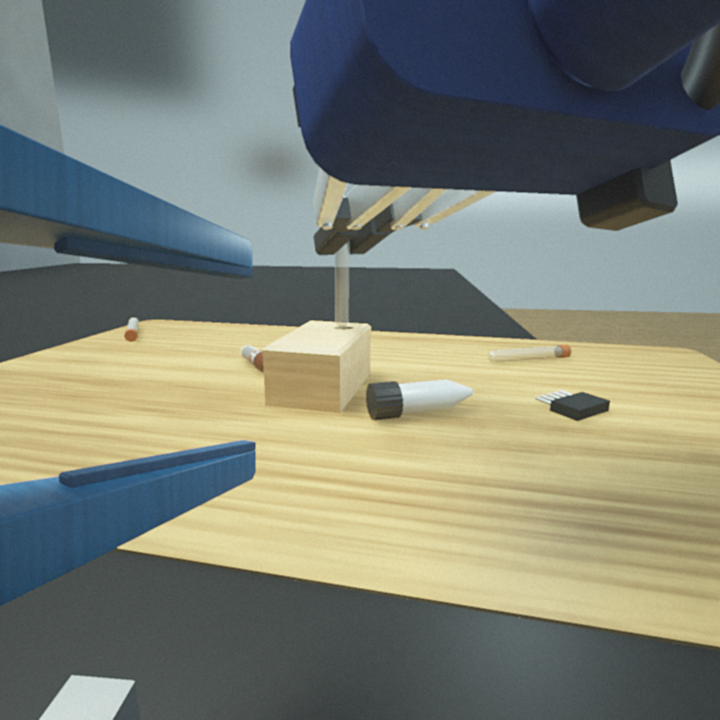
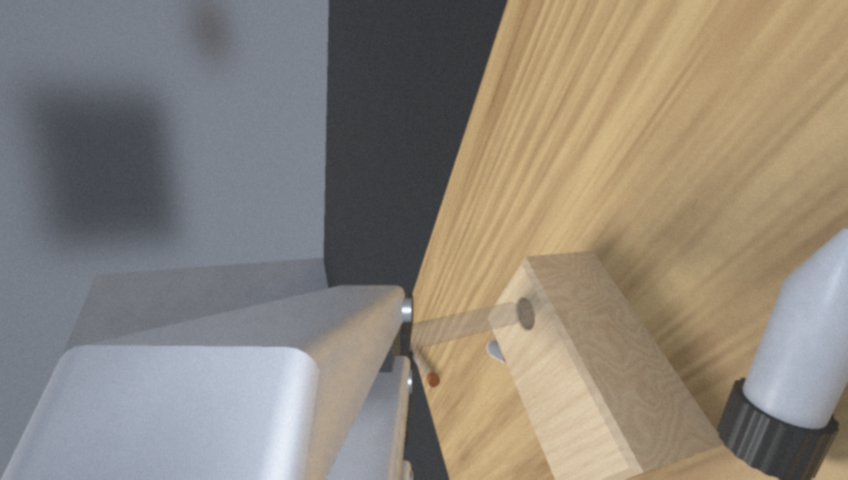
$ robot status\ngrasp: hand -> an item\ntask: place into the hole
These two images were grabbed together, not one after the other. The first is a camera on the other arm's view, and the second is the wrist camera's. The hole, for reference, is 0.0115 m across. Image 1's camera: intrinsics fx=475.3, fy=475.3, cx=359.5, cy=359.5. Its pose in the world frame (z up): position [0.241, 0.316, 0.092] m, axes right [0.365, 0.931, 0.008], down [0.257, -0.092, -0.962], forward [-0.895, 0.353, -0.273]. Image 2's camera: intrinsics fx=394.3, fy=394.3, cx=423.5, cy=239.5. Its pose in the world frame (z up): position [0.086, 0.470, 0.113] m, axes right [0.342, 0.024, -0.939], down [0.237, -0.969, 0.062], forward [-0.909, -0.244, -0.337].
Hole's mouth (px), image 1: [343, 327]
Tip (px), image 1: [341, 326]
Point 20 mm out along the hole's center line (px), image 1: [343, 294]
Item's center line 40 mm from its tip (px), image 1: [342, 260]
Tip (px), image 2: [519, 311]
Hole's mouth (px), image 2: [524, 314]
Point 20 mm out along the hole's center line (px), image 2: [475, 321]
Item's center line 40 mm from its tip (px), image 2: [422, 334]
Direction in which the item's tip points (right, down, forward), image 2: [0.90, -0.11, 0.43]
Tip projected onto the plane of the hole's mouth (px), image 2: [520, 311]
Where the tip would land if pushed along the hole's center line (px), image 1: [341, 326]
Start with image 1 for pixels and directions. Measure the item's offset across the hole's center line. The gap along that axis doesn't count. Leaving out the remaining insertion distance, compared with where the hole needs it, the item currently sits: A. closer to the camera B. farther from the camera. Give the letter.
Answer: B
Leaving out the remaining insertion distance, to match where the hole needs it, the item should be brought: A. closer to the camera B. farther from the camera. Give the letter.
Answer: A
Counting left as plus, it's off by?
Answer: 1.1 mm
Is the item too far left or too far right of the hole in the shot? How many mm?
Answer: Left, 1.1 mm
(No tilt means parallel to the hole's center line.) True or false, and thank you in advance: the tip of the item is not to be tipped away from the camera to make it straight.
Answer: True
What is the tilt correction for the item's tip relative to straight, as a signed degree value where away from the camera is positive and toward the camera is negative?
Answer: -6.3°
